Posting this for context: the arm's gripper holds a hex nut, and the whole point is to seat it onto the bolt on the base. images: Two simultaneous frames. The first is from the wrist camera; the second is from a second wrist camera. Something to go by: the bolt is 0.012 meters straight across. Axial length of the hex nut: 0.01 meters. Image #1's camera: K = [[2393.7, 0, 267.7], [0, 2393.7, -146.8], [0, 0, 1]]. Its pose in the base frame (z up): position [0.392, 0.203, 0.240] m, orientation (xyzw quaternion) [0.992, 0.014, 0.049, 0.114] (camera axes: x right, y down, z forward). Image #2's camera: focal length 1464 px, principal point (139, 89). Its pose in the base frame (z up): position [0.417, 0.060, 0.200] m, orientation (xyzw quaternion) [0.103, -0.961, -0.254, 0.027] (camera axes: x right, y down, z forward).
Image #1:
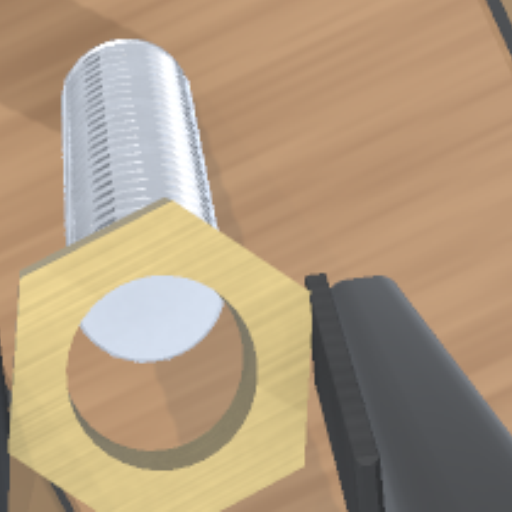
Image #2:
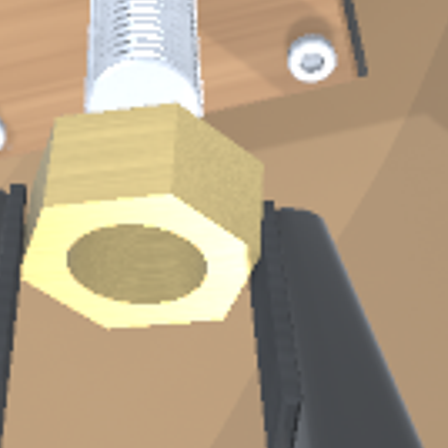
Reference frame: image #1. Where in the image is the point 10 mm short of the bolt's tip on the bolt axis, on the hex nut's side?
(154, 349)

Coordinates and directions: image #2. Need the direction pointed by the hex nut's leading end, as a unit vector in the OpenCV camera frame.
[0.08, -0.75, 0.65]

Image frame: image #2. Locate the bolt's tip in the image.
(143, 111)

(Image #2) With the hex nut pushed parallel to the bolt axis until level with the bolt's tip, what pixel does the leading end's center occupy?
(144, 111)

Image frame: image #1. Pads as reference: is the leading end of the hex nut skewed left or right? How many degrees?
left, 3°

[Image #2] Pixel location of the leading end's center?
(145, 173)

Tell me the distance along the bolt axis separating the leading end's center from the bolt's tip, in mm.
11 mm

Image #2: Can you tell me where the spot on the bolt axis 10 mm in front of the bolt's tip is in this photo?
(143, 165)

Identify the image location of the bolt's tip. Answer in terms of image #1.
(148, 291)

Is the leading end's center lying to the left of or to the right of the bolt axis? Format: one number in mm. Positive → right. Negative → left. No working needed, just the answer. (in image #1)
0

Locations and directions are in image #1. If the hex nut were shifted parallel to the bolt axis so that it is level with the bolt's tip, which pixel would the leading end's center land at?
(146, 292)

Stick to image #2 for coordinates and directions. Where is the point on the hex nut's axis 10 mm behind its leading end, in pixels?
(137, 263)

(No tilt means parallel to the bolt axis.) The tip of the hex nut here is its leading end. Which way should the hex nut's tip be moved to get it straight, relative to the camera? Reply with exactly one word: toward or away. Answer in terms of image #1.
toward

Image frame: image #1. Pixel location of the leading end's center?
(153, 358)
